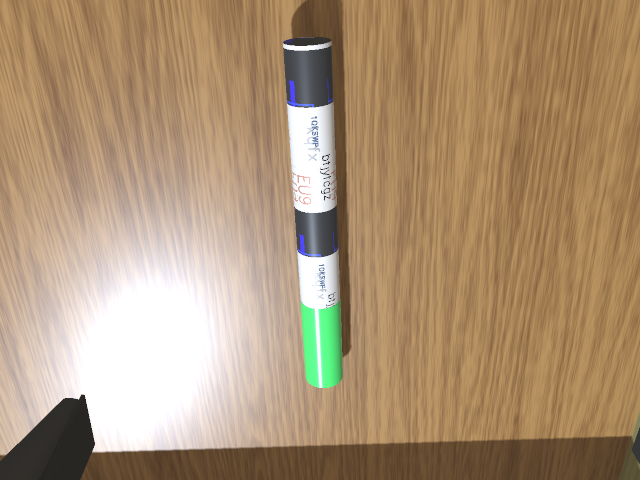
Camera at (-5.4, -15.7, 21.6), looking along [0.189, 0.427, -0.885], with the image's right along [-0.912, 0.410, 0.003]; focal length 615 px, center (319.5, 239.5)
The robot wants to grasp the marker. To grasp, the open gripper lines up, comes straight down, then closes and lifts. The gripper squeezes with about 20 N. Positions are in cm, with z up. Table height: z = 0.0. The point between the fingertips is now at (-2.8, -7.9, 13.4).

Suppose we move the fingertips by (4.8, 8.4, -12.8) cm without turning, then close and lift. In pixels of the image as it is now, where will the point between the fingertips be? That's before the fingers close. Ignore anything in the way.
(315, 372)

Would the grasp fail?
No.
